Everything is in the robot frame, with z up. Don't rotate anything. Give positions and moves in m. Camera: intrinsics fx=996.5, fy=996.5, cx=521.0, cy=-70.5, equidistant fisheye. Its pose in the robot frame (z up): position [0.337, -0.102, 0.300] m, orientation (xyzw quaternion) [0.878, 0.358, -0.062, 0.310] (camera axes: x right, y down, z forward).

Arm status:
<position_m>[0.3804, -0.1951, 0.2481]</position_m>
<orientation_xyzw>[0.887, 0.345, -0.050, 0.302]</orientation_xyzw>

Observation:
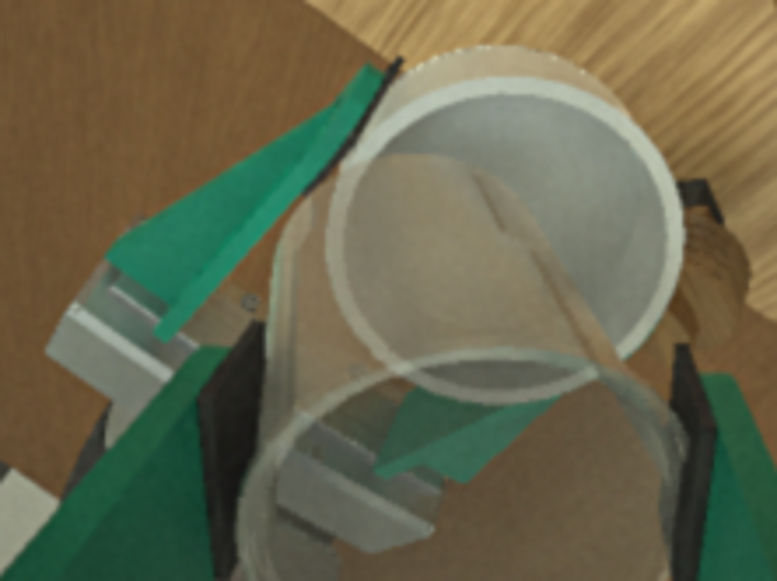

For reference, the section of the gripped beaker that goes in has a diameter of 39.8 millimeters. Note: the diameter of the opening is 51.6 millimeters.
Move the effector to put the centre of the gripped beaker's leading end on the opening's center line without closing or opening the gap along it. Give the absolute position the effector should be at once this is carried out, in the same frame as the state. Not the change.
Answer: [0.3921, -0.1878, 0.2427]
